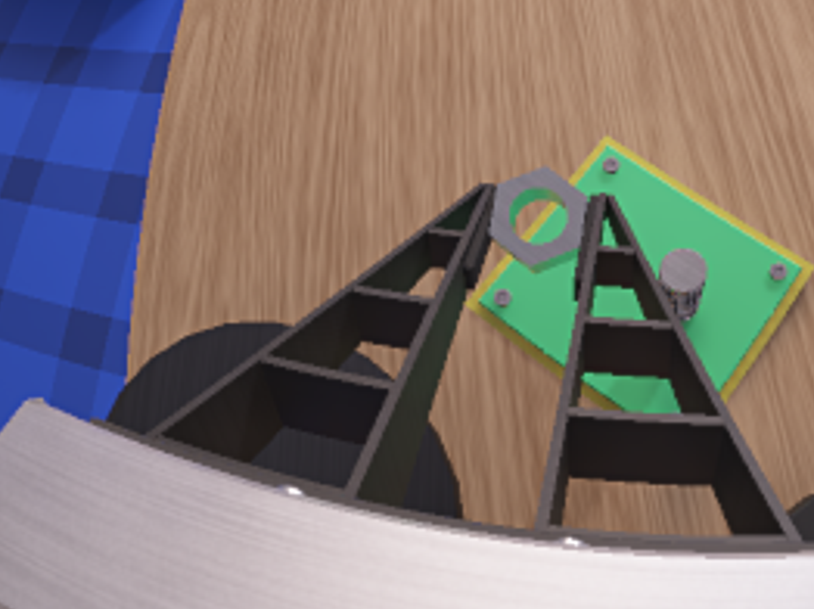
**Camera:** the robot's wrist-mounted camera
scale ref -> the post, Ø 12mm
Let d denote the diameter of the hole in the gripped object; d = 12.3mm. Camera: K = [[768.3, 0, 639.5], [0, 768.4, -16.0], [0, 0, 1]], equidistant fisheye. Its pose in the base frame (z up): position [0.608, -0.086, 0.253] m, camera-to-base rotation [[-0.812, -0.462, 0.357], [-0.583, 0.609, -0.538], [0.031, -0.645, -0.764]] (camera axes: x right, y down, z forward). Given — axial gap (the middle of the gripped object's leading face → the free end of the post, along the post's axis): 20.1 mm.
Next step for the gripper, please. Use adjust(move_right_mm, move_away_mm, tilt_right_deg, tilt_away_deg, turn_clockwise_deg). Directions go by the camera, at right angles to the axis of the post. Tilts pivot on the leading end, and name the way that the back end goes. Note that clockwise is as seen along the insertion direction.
adjust(30.6, -9.2, -1, 5, 0)

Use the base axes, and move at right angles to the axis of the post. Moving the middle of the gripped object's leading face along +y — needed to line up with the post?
No

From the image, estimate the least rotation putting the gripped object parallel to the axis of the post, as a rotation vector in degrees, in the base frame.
[3, 5, 0]

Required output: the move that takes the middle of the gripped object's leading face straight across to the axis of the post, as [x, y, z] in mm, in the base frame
[-28.3, -14.8, 1.1]

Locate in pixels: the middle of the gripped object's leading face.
x=542, y=226

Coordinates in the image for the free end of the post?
x=683, y=270

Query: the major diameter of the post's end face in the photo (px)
48 px

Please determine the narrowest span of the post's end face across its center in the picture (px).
45 px

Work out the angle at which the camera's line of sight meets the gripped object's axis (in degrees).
14°

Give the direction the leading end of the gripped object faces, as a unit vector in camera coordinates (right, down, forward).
[-0.03, 0.52, 0.85]

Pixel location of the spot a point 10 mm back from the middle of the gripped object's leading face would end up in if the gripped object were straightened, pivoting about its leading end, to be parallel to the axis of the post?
x=536, y=211

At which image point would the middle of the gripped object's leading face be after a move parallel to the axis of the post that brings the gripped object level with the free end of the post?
x=553, y=252
